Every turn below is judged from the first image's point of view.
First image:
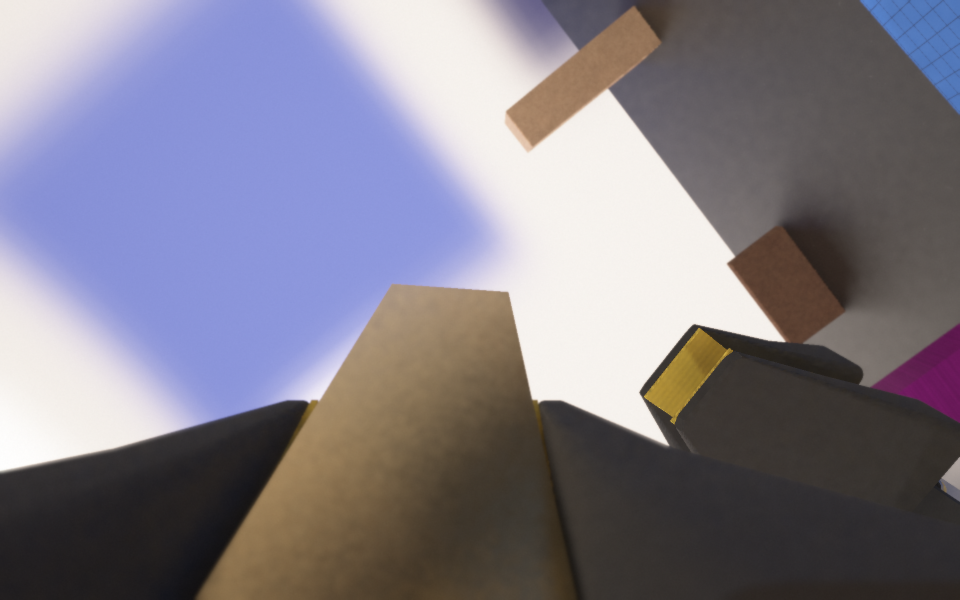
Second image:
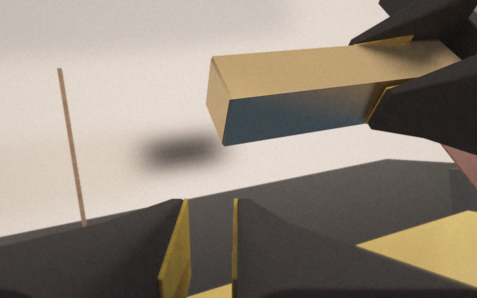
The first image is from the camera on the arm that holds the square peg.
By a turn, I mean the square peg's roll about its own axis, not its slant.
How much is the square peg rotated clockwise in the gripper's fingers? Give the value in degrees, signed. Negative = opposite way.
4
